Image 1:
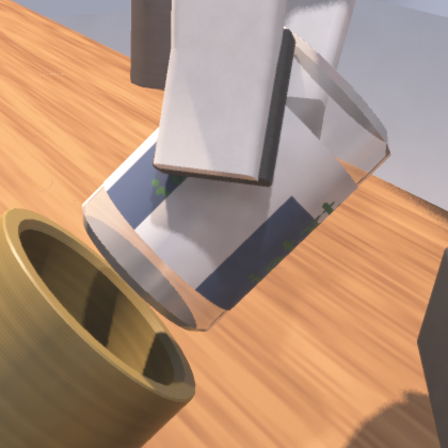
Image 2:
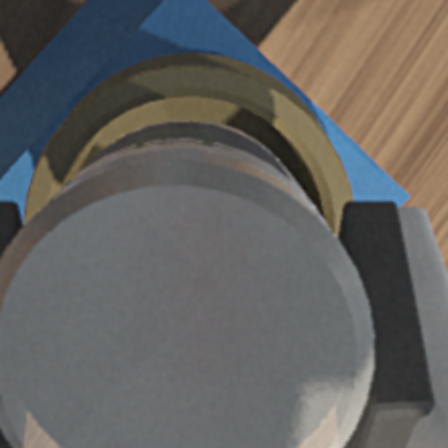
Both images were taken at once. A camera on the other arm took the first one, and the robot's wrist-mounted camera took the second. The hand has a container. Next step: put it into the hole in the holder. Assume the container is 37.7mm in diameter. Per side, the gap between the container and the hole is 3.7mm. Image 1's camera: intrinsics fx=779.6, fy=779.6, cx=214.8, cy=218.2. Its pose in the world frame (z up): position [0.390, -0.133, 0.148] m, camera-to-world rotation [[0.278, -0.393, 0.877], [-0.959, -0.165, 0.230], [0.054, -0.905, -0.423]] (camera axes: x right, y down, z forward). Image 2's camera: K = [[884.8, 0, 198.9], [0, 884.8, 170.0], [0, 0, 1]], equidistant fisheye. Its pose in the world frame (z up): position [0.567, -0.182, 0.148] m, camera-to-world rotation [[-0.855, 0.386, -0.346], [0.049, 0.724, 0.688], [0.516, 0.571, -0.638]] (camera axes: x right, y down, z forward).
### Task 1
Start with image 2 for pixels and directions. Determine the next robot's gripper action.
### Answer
It's lined up and straight, so slide it straight in.
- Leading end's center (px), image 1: [140, 272]
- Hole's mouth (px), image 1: [104, 300]
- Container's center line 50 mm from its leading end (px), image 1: [311, 105]
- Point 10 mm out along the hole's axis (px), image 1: [137, 267]
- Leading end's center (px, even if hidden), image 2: [185, 240]
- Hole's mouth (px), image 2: [189, 234]
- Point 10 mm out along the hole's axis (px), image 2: [188, 247]
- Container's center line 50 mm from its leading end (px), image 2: [176, 346]
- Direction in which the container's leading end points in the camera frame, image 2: [0.00, -0.13, 0.99]
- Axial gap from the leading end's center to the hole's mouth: 10 mm
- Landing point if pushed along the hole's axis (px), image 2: [186, 228]
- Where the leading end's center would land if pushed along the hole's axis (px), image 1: [108, 303]
